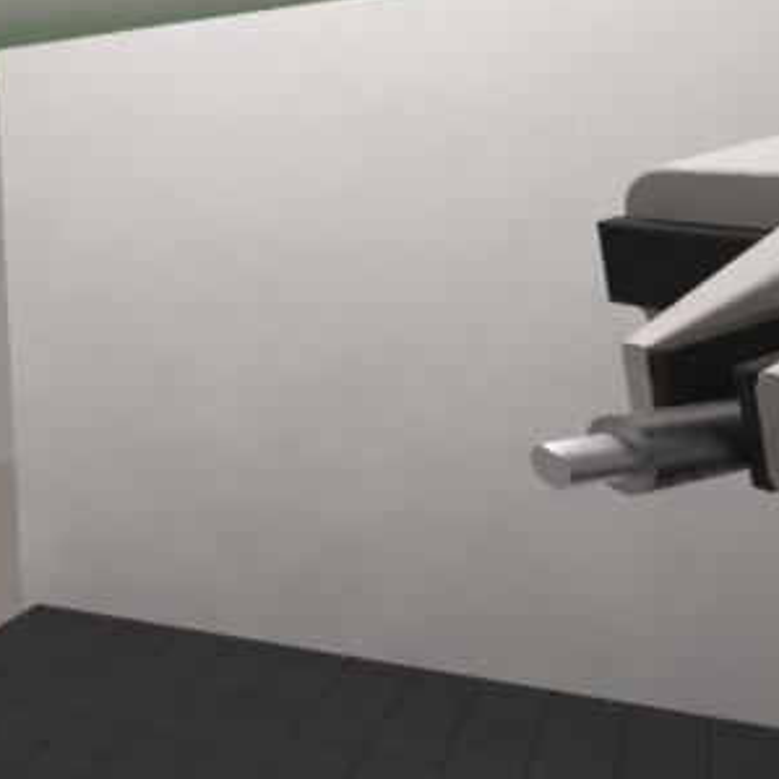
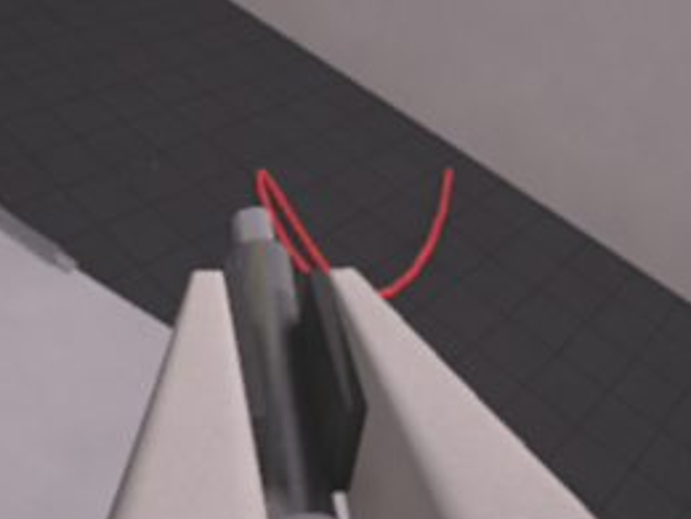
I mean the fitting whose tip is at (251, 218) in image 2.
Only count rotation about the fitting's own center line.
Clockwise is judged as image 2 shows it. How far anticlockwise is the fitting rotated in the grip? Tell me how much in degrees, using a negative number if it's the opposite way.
16
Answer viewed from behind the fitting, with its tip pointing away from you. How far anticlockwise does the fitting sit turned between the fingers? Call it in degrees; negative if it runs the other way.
16
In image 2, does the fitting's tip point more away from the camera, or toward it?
away
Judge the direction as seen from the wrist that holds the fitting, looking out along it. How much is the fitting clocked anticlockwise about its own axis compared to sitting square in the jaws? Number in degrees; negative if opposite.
16
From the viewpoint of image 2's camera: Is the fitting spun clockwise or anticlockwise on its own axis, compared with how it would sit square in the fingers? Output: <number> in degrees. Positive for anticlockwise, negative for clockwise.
16
